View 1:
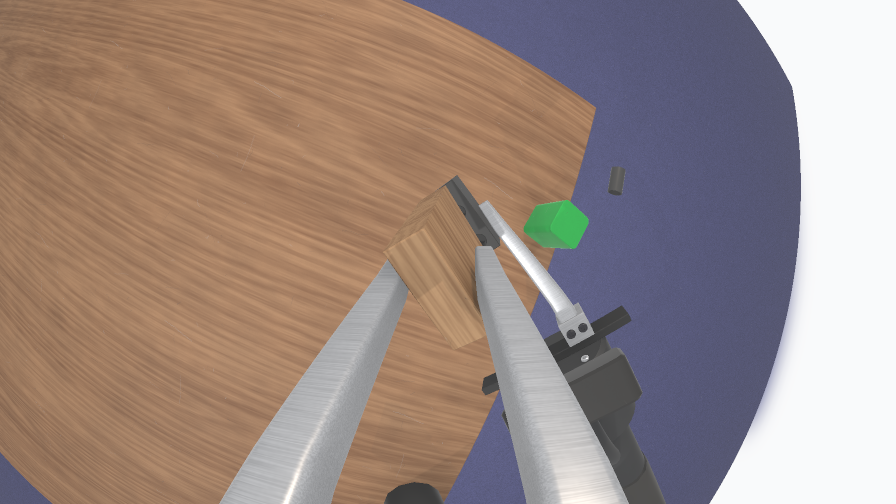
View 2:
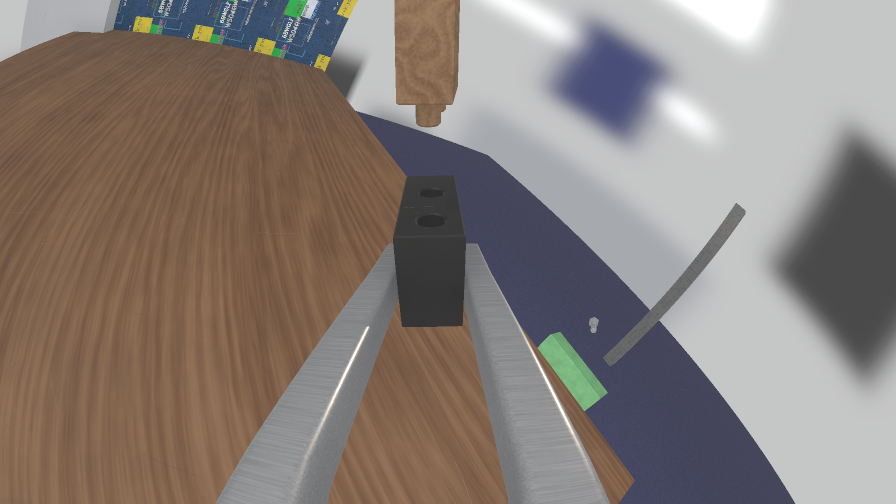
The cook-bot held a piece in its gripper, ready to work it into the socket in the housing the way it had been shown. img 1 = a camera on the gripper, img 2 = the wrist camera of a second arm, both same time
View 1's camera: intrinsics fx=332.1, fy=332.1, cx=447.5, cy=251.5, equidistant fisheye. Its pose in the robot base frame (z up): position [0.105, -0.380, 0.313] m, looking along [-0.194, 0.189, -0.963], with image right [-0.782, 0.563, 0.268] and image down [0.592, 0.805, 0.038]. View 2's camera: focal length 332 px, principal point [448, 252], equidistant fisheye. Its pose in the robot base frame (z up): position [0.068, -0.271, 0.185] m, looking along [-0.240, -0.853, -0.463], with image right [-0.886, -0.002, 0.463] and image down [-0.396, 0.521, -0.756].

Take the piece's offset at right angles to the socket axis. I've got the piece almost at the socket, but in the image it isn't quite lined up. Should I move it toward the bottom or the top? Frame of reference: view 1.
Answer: bottom
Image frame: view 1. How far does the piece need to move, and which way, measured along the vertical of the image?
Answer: 7.6 mm toward the bottom
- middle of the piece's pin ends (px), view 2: [432, 117]
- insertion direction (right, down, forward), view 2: [0.00, 0.85, 0.52]
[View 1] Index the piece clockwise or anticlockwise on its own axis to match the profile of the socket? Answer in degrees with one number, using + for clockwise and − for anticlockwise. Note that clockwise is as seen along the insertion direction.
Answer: -6
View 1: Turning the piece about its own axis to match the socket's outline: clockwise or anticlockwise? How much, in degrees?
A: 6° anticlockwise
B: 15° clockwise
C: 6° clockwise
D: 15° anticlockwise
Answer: A
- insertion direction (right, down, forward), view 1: [0.12, -0.31, 0.94]
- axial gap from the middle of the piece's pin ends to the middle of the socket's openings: 0.0219 m
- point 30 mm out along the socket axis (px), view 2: [429, 89]
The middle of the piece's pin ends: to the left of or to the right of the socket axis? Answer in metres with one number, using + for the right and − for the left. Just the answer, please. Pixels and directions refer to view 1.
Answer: -0.0051
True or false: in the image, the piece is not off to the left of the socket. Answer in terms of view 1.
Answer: False
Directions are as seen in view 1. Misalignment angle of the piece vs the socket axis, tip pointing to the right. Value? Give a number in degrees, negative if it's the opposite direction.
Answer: -3
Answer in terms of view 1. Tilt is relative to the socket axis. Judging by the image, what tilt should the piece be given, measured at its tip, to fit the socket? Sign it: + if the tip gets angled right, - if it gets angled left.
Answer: 3°
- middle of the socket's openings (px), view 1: [468, 227]
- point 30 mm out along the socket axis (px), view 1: [464, 243]
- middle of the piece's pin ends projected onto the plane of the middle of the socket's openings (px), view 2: [433, 192]
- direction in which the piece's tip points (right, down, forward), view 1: [0.07, -0.35, 0.93]
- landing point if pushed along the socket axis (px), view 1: [459, 212]
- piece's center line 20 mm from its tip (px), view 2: [432, 44]
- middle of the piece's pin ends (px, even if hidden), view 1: [454, 221]
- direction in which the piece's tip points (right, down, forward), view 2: [-0.02, 0.82, 0.58]
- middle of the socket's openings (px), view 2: [431, 204]
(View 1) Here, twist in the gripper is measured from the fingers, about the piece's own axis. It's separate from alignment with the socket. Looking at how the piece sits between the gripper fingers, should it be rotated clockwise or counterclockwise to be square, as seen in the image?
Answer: Clockwise
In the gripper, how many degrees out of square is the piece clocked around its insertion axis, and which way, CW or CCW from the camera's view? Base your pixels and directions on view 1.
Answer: 30° CCW
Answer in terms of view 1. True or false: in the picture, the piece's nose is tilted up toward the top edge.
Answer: True
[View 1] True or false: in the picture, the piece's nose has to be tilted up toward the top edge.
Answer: False
